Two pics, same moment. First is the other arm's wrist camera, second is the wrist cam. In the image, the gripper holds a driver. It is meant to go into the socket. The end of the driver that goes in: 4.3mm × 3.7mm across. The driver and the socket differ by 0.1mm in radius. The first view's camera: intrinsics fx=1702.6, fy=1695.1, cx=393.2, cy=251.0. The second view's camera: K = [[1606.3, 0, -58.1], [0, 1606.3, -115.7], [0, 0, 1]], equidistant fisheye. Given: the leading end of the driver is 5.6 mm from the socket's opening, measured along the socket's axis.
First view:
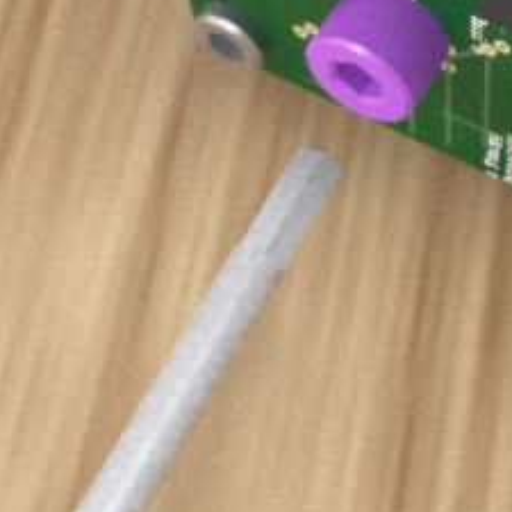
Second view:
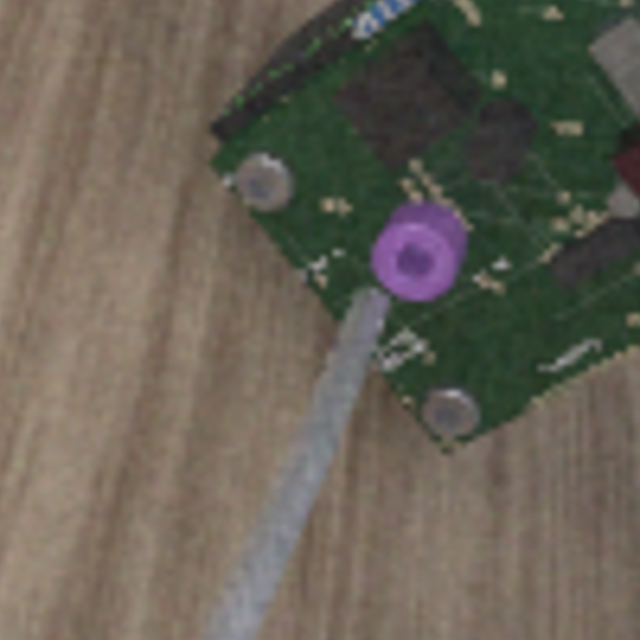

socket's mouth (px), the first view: [356, 83]
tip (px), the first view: [319, 160]
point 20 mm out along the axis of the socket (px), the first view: [217, 286]
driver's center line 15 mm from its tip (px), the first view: [227, 316]
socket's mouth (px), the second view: [412, 264]
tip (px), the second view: [372, 302]
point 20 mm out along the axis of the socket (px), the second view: [360, 361]
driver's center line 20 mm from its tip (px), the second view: [326, 412]
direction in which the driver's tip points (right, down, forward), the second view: [0.44, -0.31, 0.84]
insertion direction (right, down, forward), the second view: [0.50, -0.27, 0.82]
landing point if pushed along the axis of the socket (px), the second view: [386, 277]
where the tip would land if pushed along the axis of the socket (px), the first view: [355, 107]
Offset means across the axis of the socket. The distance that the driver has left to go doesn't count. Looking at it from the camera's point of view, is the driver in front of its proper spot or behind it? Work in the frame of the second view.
behind
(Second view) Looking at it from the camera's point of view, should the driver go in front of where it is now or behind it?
front
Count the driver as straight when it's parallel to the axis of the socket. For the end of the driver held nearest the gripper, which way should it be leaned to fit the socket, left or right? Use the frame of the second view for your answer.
left
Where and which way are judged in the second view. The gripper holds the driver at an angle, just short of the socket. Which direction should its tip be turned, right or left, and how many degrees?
Right, 4 degrees
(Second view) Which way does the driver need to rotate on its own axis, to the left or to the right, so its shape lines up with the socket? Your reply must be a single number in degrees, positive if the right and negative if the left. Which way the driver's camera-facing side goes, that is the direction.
-17
